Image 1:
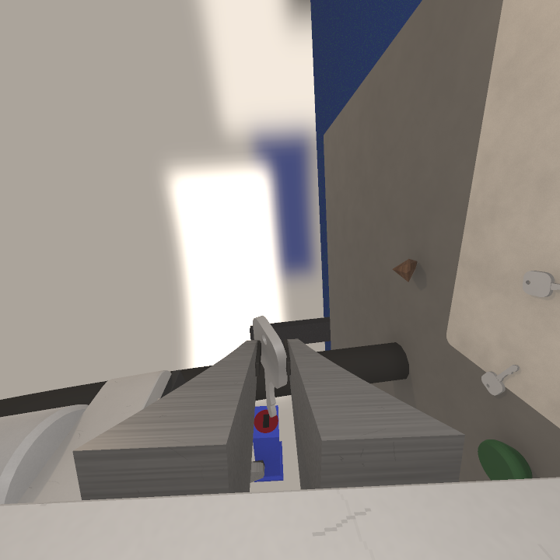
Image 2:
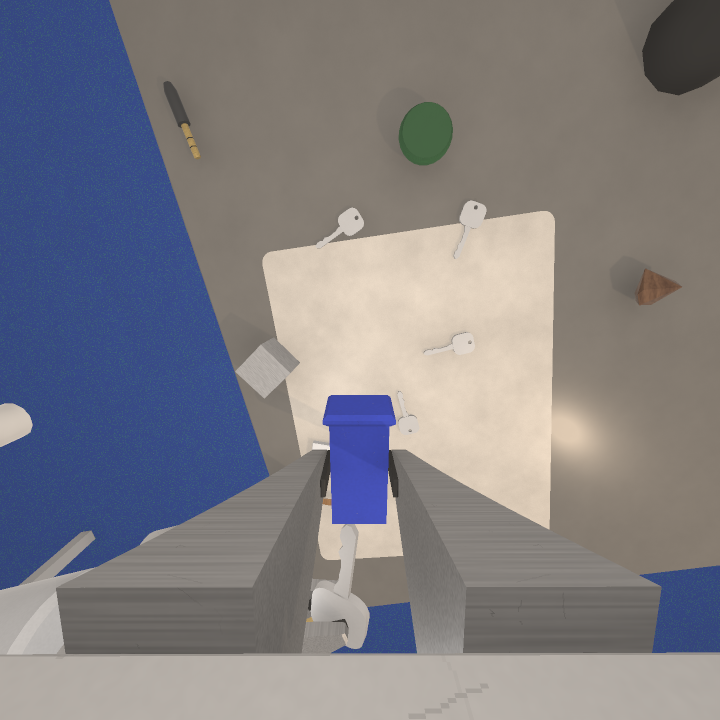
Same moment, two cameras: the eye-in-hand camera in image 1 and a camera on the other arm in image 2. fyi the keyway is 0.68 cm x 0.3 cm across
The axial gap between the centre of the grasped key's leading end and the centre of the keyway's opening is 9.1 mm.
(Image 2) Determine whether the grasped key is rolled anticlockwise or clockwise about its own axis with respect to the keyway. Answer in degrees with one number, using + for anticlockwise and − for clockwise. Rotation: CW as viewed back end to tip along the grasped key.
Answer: +25

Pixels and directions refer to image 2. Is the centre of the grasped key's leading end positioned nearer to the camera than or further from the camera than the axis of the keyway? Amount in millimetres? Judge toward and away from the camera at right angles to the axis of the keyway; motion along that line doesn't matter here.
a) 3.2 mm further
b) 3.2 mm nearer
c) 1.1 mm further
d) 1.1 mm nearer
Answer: a

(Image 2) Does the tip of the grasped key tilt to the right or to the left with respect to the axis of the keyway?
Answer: right

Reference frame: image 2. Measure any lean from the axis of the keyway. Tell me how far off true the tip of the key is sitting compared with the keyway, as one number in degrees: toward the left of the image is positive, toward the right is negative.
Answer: -6°

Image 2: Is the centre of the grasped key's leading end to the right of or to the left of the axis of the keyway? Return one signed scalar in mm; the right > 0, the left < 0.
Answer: -3.0

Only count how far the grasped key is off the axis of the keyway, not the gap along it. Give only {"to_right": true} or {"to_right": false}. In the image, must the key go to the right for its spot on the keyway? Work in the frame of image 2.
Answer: {"to_right": true}

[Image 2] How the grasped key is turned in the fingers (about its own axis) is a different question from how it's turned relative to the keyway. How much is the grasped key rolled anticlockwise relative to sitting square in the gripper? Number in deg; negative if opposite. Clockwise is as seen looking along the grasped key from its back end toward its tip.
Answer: +25

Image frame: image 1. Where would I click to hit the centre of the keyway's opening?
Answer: x=266, y=420

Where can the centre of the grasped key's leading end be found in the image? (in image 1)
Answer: x=271, y=414

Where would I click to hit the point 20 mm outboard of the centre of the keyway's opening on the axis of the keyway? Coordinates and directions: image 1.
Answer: x=264, y=393

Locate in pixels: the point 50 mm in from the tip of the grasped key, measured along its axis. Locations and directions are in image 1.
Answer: x=268, y=337

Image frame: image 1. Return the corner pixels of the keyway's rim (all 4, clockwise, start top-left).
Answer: x=263, y=414, x=269, y=414, x=269, y=427, x=262, y=427

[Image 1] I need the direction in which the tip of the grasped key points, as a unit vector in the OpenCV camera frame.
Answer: [0.01, 0.84, 0.54]

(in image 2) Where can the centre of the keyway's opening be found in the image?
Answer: x=359, y=508

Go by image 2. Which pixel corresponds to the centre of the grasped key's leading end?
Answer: x=350, y=523

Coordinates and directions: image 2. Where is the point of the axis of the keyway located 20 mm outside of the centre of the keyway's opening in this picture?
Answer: x=359, y=557

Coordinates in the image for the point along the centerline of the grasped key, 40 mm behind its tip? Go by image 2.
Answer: x=339, y=608

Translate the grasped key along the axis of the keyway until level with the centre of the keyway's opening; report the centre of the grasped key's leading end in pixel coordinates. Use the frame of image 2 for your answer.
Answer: x=350, y=501

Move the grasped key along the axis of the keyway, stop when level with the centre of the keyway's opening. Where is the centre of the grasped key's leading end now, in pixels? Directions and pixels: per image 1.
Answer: x=272, y=426

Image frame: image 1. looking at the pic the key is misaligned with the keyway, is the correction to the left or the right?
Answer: to the left

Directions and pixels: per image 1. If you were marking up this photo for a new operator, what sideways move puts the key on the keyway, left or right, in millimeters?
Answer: Left, 2.9 mm

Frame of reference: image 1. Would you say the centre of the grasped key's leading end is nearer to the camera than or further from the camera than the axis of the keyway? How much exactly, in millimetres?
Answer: nearer, 3.2 mm

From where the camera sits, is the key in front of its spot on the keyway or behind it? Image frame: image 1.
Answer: in front
